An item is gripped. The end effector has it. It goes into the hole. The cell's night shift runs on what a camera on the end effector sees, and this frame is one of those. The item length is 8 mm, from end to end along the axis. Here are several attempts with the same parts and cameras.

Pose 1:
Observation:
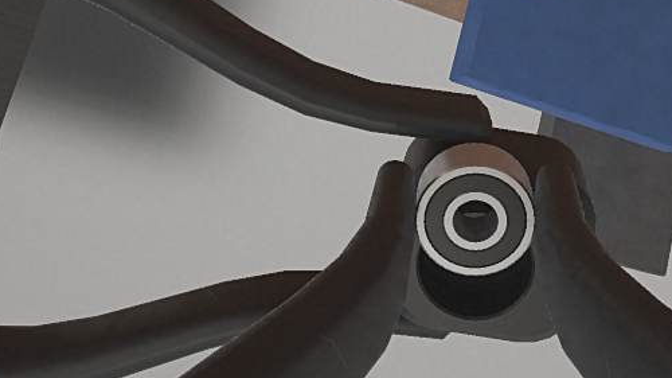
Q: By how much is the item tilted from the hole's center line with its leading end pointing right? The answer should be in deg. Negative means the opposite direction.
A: -1
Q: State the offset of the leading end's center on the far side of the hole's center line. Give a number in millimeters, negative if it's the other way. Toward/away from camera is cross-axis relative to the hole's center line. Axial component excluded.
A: -11.4
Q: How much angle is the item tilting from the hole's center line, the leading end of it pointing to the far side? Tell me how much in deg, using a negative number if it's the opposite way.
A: -1
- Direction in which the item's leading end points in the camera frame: [0.00, -0.24, 0.97]

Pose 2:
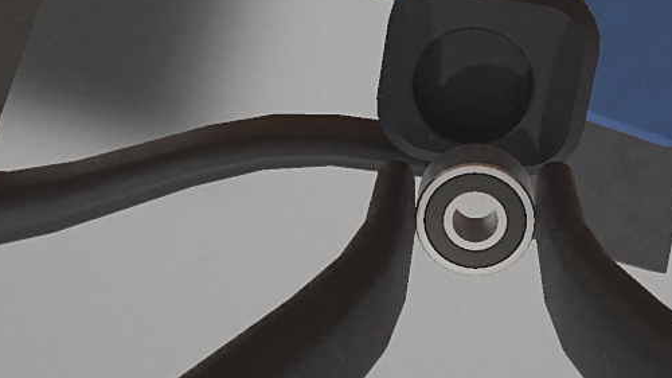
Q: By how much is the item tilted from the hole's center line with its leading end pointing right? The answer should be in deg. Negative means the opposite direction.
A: 0
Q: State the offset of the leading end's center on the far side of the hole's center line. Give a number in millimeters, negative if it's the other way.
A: 16.0
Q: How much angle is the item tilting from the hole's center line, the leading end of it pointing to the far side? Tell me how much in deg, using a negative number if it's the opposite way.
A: 0
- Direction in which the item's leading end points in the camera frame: [0.03, -0.22, 0.97]

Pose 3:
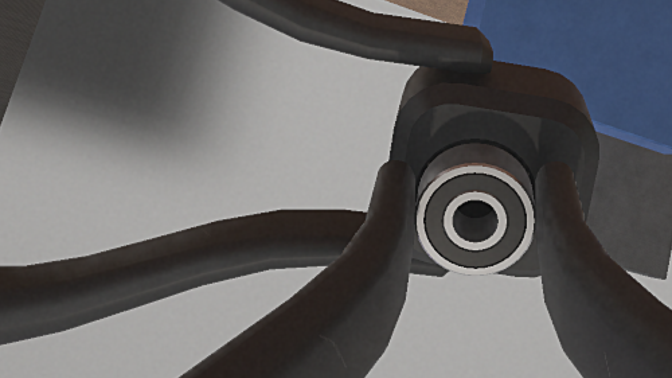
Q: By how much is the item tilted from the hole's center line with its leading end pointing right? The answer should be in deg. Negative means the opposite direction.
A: 0
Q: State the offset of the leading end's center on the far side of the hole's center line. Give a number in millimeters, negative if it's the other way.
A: 0.1
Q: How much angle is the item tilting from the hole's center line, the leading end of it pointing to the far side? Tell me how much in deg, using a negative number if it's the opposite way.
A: 0
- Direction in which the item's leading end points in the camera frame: [0.02, -0.22, 0.97]

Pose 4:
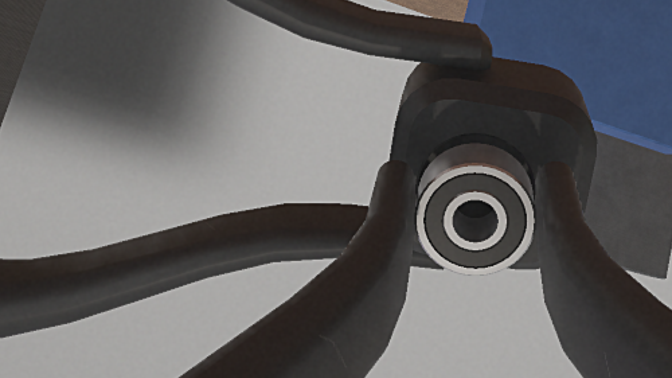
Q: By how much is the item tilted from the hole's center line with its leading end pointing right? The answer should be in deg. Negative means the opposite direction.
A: 0
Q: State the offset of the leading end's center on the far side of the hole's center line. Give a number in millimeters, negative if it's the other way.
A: 0.0
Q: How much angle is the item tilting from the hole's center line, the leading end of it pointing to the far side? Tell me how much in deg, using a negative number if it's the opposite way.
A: 0
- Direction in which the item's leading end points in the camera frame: [0.02, -0.22, 0.97]

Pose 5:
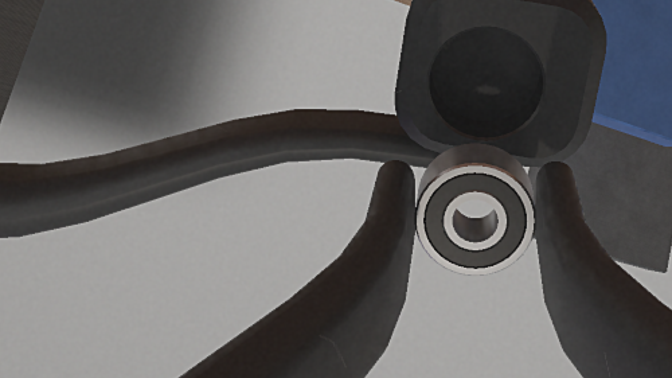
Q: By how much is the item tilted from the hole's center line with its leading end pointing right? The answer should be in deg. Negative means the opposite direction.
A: 0
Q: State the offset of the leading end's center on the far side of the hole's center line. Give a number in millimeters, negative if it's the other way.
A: 14.5
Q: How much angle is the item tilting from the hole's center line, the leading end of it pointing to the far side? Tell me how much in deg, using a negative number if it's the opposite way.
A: 0
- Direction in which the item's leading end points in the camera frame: [0.02, -0.22, 0.97]

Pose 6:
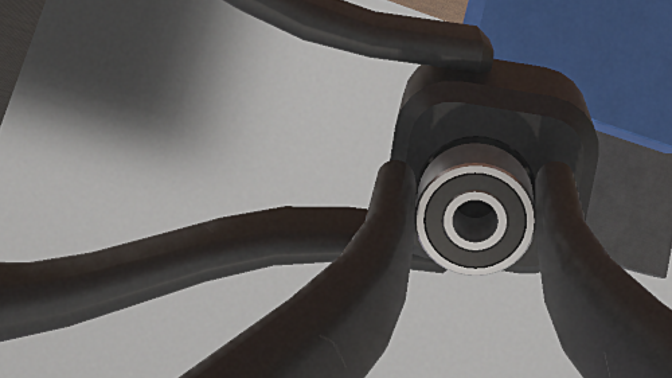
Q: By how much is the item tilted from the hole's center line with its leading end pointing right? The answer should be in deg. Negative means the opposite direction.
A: 0
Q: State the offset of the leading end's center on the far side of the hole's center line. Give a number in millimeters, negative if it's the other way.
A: 0.0
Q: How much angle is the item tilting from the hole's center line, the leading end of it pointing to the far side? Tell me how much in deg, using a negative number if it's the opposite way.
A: 0
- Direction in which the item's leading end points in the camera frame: [0.02, -0.23, 0.97]
